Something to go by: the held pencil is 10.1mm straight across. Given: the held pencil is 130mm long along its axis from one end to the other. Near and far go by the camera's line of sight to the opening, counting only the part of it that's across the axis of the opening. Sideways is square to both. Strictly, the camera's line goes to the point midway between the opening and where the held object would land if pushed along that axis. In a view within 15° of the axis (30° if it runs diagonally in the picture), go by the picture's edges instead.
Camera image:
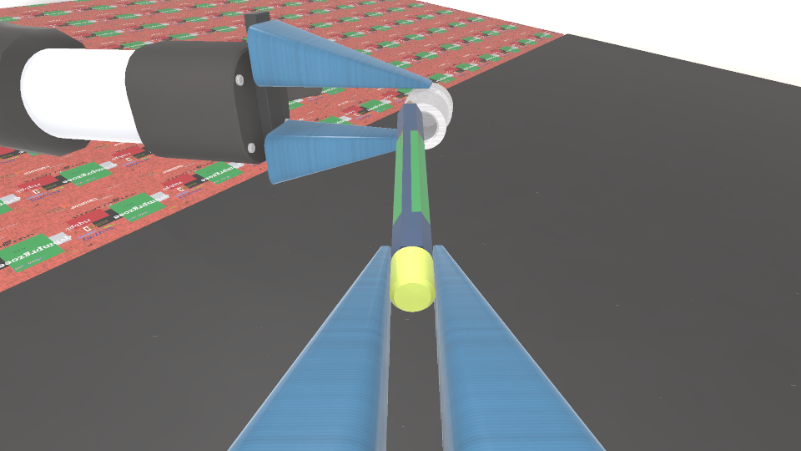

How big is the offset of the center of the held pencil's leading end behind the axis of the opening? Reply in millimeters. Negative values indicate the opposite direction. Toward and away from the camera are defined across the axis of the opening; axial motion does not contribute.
-9.3
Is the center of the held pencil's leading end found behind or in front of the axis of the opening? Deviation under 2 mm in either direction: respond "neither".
In front
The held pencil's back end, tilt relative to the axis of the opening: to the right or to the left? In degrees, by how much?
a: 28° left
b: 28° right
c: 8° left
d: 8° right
d
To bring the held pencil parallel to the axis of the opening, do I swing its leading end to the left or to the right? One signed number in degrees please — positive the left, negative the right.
-8
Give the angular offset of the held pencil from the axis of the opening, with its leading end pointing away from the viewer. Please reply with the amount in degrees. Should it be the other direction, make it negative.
-1
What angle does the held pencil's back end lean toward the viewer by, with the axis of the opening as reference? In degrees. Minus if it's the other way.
-1
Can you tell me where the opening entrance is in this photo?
(422, 127)
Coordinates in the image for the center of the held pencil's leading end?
(409, 101)
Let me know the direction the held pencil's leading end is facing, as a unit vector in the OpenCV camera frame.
[0.00, -0.54, 0.84]
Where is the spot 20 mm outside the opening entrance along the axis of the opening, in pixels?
(417, 141)
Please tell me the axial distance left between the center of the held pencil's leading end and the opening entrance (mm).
2.1
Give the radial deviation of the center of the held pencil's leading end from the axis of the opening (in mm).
13.2
